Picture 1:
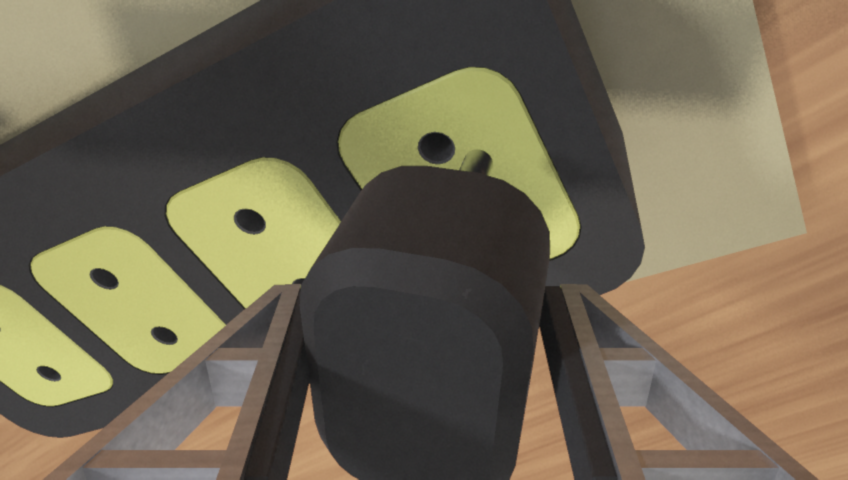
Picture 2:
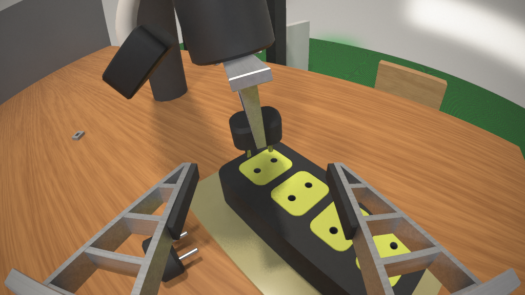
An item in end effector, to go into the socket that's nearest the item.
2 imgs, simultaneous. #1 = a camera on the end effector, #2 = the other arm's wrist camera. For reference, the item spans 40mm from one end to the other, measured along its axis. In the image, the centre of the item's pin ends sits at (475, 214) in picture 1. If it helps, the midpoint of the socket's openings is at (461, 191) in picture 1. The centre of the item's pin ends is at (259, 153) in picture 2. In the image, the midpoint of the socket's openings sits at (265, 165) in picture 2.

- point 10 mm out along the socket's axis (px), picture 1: (456, 226)
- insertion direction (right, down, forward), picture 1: [0.12, -0.64, 0.76]
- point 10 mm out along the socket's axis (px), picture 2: (265, 156)
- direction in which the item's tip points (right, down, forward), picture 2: [0.08, 0.68, 0.73]
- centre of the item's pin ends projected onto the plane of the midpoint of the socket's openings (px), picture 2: (260, 163)
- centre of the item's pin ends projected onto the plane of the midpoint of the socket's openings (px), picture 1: (480, 172)
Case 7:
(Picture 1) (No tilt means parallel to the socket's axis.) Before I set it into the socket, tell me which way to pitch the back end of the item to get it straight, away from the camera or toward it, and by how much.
Away from the camera by 4°
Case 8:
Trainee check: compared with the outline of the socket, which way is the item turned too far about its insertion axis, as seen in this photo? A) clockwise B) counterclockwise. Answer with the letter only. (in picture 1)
A
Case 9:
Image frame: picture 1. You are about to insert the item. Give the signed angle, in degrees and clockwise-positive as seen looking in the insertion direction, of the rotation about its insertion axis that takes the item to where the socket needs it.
-28°
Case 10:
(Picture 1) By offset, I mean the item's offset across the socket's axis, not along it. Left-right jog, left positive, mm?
2.8 mm
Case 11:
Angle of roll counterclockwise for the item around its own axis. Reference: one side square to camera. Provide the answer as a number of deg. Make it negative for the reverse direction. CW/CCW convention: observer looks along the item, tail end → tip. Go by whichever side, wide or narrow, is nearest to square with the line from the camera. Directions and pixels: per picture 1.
13
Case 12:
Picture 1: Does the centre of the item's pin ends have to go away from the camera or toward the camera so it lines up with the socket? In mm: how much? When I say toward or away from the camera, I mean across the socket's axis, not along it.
away, 4.4 mm
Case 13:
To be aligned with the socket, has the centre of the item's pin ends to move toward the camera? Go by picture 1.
no
